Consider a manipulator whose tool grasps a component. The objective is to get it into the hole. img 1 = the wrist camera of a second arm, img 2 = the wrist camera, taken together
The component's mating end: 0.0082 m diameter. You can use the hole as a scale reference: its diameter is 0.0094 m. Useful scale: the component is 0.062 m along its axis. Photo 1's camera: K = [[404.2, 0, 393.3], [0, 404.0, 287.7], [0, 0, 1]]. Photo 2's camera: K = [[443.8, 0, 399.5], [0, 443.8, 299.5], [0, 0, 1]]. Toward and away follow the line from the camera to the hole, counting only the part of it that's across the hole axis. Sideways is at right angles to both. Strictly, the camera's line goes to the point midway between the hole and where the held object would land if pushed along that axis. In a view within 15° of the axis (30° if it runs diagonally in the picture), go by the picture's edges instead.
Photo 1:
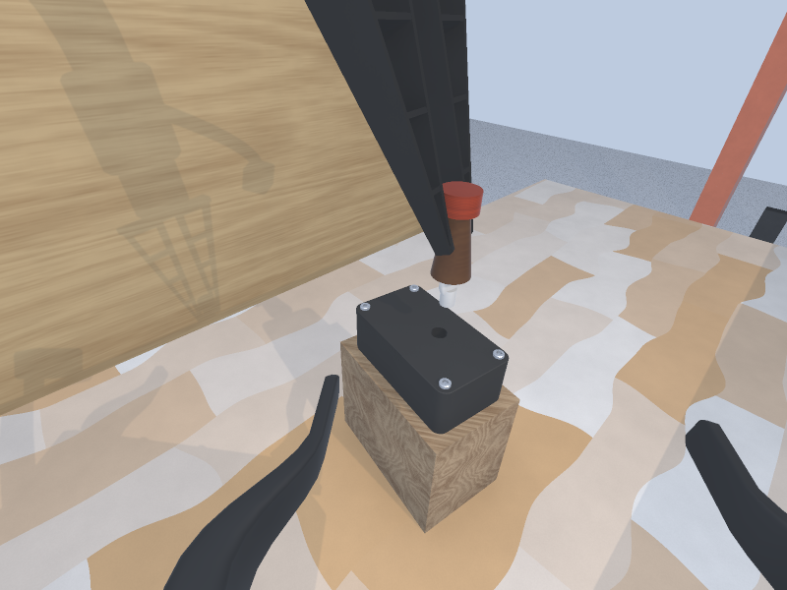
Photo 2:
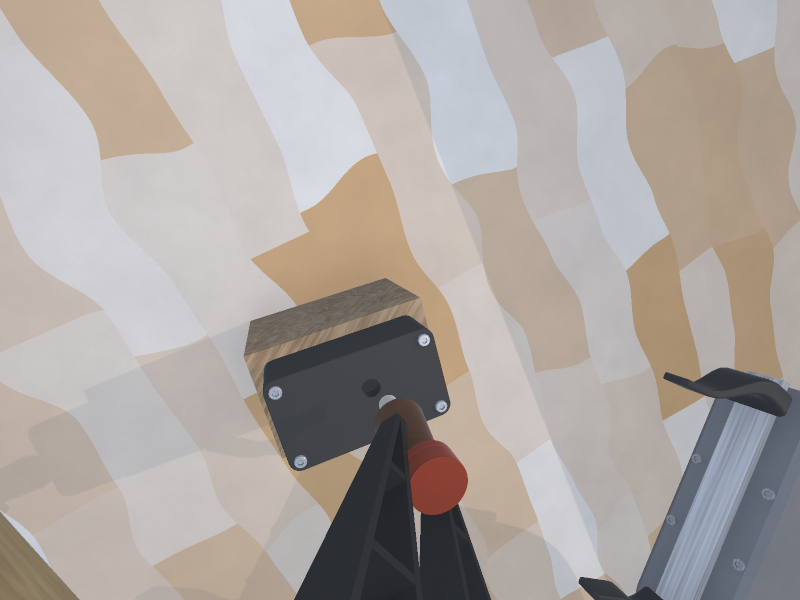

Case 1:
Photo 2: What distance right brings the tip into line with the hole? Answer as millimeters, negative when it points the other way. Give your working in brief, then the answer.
Tip at (387, 403), hole at (371, 388)
Gap along the axis ≈ 21.7 mm
Pushed straight in, it lands at (376, 385)
Its miss has a component of 5.9 px right
Scale that way ≈ 2.11 px/mm
Offset = 5.9 / 2.11 = 2.8 mm
So: -2.8
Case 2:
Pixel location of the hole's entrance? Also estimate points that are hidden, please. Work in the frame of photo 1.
(439, 332)
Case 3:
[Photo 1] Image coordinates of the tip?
(446, 303)
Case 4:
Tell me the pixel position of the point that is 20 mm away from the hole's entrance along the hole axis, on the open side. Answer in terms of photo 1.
(442, 303)
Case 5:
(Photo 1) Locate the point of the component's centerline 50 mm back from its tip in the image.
(458, 214)
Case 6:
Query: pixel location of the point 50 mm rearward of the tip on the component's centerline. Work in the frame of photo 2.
(425, 465)
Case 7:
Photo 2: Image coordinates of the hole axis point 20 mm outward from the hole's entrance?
(381, 405)
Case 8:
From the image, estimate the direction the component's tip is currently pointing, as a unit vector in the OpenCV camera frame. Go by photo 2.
[-0.27, -0.18, 0.94]
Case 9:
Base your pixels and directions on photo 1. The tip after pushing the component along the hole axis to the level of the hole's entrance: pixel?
(442, 335)
